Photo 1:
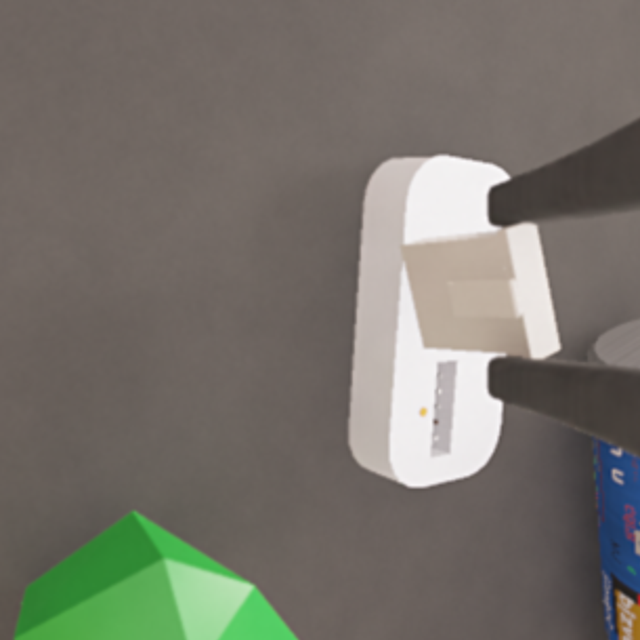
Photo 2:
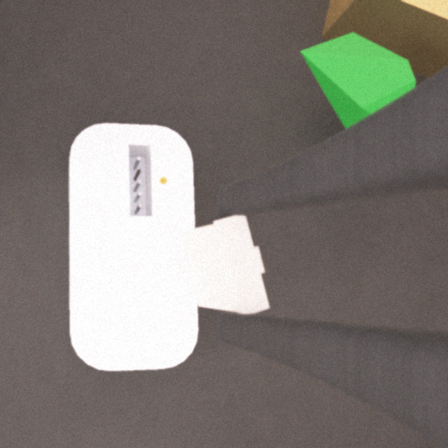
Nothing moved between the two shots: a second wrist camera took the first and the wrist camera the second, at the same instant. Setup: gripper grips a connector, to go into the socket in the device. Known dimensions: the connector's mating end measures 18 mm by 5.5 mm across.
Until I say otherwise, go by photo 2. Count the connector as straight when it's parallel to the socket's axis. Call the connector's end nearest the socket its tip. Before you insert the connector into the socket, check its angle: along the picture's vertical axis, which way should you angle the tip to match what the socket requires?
Down

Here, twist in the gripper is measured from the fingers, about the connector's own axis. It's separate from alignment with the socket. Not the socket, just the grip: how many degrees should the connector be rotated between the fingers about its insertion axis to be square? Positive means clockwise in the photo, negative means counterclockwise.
16°

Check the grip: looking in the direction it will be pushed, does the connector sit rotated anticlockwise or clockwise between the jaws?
It sits rotated anticlockwise between the jaws.

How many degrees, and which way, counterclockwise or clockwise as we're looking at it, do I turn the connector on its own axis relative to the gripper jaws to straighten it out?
16 degrees clockwise

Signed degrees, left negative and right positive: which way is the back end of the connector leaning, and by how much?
+6°

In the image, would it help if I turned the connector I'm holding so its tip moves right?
Yes

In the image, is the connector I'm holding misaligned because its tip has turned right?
No

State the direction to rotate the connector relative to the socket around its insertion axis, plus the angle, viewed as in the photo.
clockwise, 16°

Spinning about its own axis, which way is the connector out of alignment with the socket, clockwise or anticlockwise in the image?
It's out anticlockwise.

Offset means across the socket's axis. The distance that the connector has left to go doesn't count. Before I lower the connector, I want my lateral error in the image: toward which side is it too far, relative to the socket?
The right.

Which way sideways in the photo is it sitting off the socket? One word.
right

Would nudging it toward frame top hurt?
No
